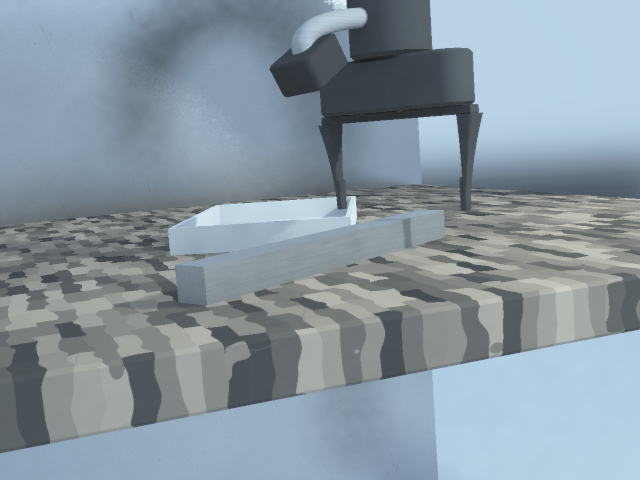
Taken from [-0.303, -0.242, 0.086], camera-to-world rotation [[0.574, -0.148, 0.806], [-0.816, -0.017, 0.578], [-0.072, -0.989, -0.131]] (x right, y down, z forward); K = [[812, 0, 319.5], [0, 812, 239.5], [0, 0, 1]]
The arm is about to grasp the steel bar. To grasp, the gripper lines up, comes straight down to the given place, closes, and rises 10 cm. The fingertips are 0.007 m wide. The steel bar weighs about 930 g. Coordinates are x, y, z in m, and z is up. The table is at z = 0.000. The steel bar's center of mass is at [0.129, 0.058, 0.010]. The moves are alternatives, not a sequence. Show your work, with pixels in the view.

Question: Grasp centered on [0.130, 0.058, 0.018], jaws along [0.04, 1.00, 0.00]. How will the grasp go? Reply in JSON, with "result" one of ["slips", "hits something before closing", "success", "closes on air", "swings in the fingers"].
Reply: Open fingertips: [270, 235] and [404, 238]
Their height above the table: 0.018 m
Way in: clear.
The fingers overlap it by 0.003 m from their tips.
Width at the pads: 0.022 m
Once gripped, the pads press on it head-on.
Weight: about 930 g
Center of mass: [333, 248], 0.001 m horizontally from the middle of where it's gripped
The pads can hold that.
Answer: {"result": "success"}

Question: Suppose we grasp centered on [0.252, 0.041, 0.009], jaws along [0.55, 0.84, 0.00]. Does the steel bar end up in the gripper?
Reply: Open fingertips: [408, 220] and [481, 231]
Their height above the table: 0.009 m
Way in: clear.
The fingers overlap it by 0.012 m from their tips.
They meet a corner or a slope.
That's too steep for friction to hold.
Answer: No.

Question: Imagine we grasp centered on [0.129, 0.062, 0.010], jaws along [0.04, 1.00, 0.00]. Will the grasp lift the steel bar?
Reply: Open fingertips: [266, 246] and [397, 251]
Their height above the table: 0.010 m
Way in: clear.
The fingers overlap it by 0.011 m from their tips.
Width at the pads: 0.022 m
Once gripped, the pads press on it head-on.
Weight: about 930 g
Center of mass: [333, 248], 0.001 m horizontally from the middle of where it's gripped
The pads can hold that.
Answer: Yes.
